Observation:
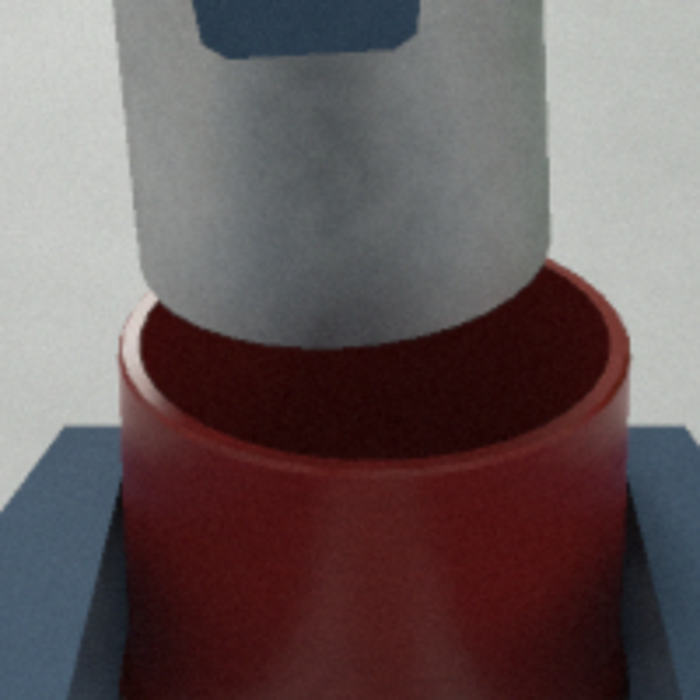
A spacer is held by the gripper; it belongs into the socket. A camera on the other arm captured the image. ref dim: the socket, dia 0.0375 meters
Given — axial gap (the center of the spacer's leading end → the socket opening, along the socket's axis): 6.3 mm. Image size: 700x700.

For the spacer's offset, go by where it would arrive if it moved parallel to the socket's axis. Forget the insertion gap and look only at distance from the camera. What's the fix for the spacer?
Move it toward the camera.
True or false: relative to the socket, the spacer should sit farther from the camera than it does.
False
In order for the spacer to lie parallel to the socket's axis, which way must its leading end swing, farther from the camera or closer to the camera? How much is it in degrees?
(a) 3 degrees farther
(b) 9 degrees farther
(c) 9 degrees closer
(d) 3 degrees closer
d
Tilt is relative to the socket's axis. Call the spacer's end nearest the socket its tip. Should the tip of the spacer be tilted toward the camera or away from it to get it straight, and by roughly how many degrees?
Toward the camera, 3°
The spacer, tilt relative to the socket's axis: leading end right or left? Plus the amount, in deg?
right, 3 degrees
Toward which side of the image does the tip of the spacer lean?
Right
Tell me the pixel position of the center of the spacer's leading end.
(345, 237)
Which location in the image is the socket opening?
(374, 331)
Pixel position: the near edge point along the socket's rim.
(376, 460)
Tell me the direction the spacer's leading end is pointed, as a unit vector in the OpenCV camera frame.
[0.06, 0.95, 0.30]
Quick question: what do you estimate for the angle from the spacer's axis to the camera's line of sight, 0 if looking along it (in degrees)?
62 degrees
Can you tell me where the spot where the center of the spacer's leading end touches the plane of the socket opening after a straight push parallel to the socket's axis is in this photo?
(345, 307)
